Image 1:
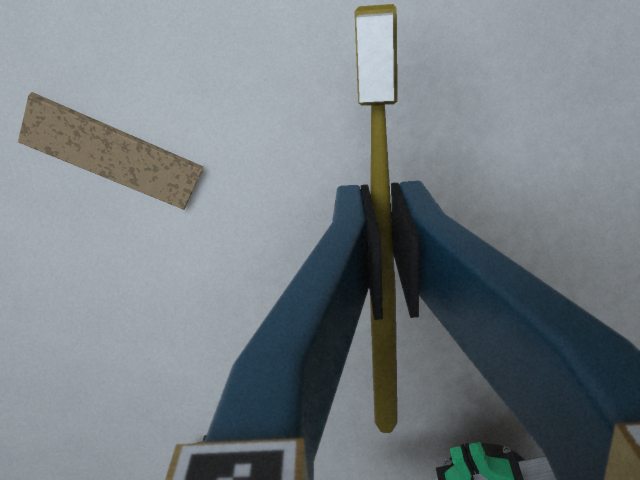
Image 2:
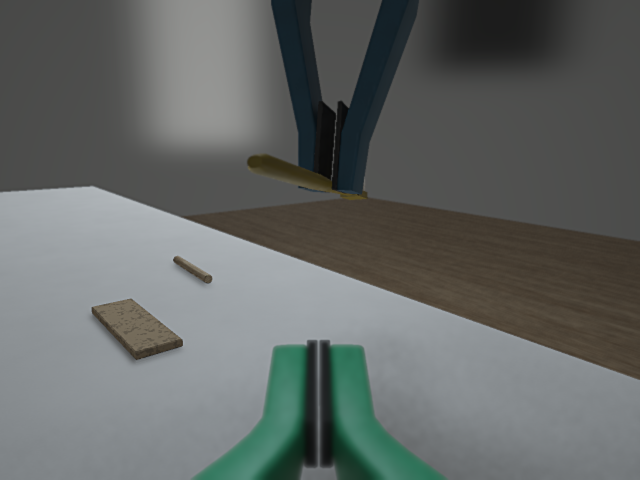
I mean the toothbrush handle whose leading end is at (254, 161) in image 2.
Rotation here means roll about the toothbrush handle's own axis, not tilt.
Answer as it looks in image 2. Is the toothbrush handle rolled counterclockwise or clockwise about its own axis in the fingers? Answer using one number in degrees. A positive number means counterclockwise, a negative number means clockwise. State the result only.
7
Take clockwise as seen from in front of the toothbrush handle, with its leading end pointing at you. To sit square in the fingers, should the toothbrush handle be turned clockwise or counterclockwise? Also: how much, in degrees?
clockwise, 7 deg
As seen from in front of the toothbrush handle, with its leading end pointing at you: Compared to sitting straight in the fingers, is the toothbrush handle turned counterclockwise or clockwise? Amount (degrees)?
counterclockwise, 7 deg
